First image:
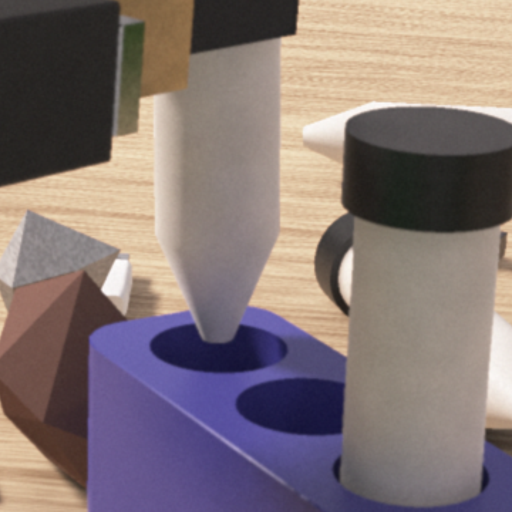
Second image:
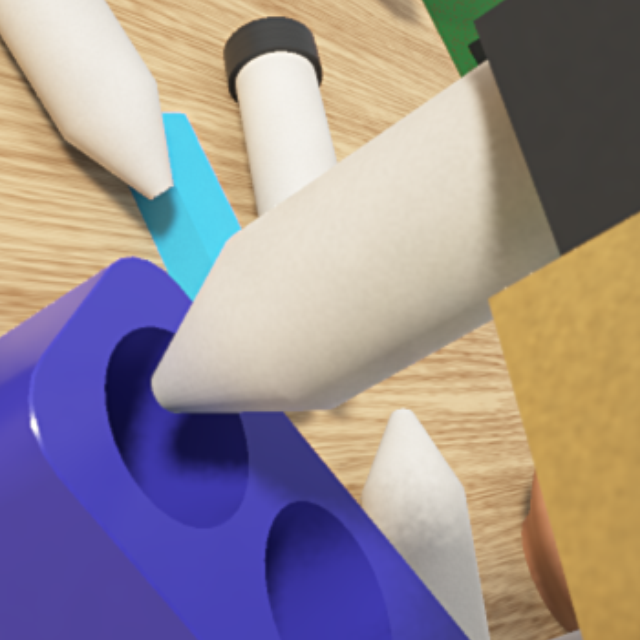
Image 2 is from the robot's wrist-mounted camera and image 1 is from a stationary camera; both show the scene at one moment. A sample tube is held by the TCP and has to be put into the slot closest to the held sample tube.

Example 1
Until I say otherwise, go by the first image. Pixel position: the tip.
x=217, y=337
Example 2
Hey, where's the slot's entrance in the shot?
x=218, y=347
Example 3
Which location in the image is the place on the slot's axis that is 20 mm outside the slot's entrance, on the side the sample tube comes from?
x=221, y=255
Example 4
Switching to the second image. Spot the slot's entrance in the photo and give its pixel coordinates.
x=180, y=422
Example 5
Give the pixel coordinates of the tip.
x=168, y=390
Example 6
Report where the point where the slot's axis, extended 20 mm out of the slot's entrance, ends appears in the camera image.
x=289, y=363
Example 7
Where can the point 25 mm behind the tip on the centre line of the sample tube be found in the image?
x=299, y=309
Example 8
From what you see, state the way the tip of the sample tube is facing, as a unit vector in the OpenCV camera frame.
[-0.71, 0.55, 0.43]
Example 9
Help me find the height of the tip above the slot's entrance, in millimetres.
0.3
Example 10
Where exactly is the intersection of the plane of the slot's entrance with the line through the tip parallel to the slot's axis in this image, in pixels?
x=167, y=391
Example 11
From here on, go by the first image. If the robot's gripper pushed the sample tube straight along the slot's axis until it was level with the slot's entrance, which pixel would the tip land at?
x=217, y=339
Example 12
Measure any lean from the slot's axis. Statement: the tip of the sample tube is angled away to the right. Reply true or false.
true
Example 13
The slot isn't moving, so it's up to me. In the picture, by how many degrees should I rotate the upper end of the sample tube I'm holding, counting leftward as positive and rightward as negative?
-2°
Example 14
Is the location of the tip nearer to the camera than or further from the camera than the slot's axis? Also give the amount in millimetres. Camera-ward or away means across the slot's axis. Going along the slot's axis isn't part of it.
4.5 mm further
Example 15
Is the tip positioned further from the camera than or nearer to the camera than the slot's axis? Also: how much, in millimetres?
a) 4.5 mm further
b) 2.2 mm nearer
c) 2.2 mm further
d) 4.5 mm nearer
a
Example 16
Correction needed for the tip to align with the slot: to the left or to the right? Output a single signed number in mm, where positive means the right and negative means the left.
0.3
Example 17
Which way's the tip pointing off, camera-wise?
Toward the camera.
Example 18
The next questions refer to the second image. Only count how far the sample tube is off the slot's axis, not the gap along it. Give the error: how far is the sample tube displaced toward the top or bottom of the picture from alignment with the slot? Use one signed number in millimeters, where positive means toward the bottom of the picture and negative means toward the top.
-4.5 mm
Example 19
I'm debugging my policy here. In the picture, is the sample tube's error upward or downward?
Upward
